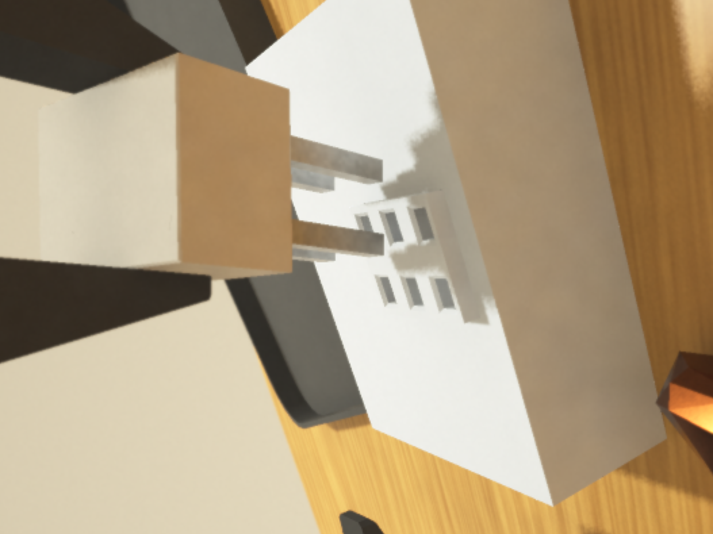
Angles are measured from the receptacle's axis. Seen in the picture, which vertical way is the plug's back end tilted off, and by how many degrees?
Up, 19.3°
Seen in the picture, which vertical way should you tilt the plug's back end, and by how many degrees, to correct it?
Down, 19.3°
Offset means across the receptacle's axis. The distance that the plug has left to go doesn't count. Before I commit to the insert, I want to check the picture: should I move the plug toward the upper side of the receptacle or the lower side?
Move it toward the lower side in the picture.
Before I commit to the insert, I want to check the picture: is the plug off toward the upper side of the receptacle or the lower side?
It's off toward the upper side in the picture.
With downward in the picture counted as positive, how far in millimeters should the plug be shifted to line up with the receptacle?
+11 mm
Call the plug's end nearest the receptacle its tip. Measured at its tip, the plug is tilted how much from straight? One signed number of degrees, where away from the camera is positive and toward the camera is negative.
+21.7°
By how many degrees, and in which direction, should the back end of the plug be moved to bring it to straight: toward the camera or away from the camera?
21.7°, away from the camera
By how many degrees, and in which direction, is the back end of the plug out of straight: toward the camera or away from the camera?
21.7°, toward the camera
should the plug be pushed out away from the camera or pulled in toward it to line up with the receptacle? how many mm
pulled in toward the camera, 4 mm
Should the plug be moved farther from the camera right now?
No
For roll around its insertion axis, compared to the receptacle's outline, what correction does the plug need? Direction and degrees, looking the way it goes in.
Clockwise 1.9°
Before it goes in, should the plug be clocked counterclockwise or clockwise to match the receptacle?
clockwise
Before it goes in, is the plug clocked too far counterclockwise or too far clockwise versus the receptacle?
counterclockwise
